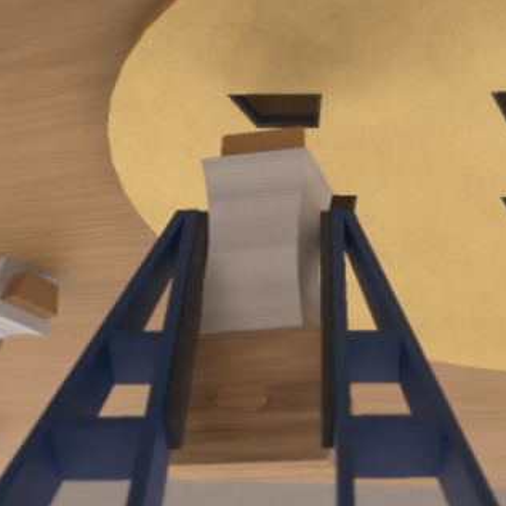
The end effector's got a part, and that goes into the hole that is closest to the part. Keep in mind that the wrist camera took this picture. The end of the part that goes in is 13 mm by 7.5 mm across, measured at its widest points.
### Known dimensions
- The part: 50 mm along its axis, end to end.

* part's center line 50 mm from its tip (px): (256, 469)
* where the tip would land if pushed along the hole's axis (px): (277, 103)
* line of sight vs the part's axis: 61 degrees
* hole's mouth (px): (280, 111)

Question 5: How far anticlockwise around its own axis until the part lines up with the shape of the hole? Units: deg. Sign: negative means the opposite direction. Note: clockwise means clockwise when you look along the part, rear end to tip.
-3

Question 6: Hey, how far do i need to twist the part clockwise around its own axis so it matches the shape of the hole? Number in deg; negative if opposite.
3
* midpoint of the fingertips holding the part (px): (265, 224)
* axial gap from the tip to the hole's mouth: 7 mm

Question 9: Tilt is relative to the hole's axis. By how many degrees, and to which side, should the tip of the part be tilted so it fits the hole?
7° to the right

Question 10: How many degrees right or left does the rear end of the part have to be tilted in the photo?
7° left.
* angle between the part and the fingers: 31 degrees
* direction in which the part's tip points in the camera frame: [0.01, -0.93, 0.37]

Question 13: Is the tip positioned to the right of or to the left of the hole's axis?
left

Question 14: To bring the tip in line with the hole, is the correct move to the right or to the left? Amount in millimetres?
right, 1 mm
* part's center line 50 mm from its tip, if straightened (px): (212, 462)

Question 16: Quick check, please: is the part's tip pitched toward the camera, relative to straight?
Yes

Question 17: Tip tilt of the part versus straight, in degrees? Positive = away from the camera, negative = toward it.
-2°
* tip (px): (270, 142)
